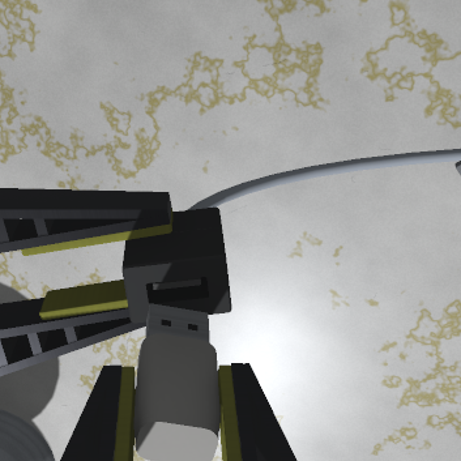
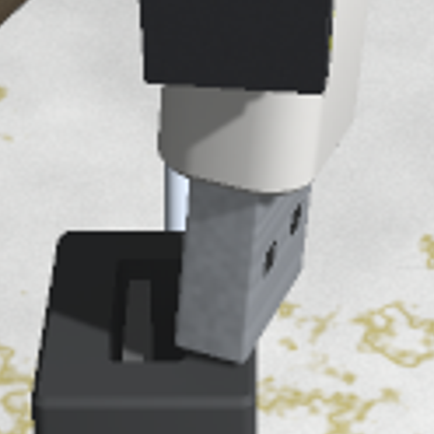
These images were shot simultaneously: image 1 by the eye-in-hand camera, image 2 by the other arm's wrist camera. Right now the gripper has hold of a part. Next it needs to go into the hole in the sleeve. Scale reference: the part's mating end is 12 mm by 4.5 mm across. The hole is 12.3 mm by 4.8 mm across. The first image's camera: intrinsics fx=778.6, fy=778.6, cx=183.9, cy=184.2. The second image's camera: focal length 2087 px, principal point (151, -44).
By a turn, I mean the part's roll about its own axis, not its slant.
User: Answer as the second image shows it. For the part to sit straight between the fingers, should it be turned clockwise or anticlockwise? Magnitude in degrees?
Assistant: 12° anticlockwise
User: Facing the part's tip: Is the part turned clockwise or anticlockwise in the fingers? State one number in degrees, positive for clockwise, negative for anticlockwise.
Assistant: -12
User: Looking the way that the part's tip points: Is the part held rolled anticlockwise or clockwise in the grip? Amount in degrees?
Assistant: 12° clockwise
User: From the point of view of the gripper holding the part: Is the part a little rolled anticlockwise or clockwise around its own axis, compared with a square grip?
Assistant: clockwise
